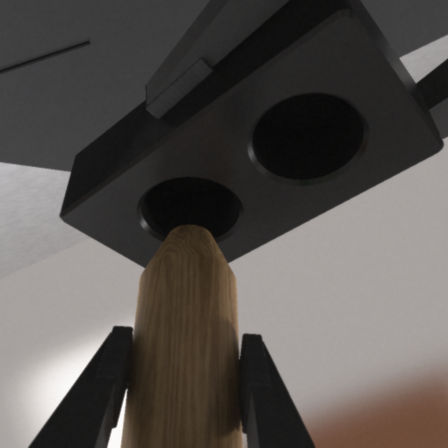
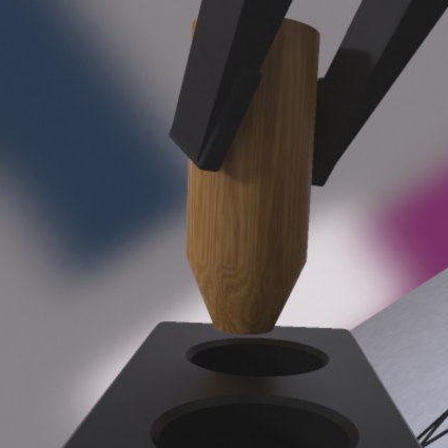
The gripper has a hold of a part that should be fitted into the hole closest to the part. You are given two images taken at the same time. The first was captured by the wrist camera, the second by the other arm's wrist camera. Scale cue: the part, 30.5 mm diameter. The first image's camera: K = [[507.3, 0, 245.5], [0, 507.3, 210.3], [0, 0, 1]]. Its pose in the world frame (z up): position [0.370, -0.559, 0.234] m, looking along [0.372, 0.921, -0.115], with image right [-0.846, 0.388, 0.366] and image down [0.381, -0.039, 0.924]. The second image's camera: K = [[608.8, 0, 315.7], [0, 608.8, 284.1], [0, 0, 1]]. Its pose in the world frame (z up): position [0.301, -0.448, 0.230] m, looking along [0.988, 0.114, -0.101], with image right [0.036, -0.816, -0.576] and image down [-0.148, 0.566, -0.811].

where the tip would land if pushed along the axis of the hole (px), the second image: [242, 350]
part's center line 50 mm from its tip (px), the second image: [252, 129]
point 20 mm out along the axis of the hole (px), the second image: [262, 277]
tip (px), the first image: [190, 238]
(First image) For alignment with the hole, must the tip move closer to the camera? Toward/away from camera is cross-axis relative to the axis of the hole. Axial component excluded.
yes
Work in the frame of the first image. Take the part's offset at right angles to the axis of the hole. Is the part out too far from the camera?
Yes
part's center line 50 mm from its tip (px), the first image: [184, 381]
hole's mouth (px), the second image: [258, 355]
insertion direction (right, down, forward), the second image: [-0.06, 0.99, 0.15]
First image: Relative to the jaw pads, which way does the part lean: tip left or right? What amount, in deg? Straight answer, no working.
left, 2°
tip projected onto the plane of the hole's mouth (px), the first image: [190, 225]
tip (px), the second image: [243, 327]
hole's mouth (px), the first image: [190, 214]
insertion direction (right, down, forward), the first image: [-0.04, -0.75, 0.67]
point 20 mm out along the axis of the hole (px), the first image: [188, 262]
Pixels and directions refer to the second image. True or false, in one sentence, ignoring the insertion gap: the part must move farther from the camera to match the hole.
False, it must not move farther from the camera.
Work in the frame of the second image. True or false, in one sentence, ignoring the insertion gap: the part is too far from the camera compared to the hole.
True, it is too far from the camera.
